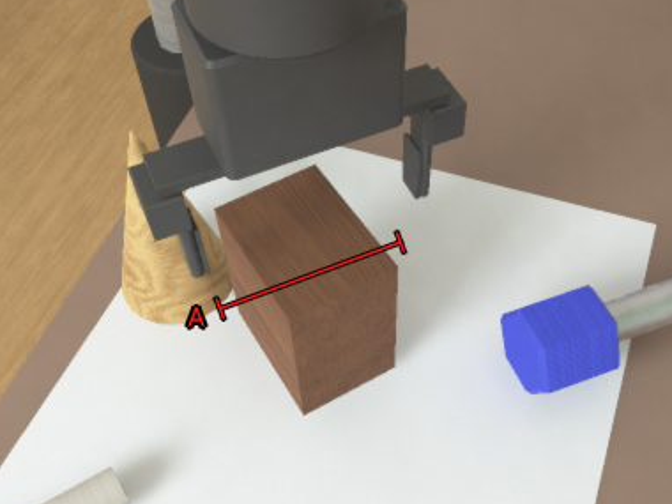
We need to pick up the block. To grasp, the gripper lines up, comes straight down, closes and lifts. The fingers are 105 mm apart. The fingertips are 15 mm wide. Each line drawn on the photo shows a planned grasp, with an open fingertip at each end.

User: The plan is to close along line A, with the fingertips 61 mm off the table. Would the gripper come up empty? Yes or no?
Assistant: No
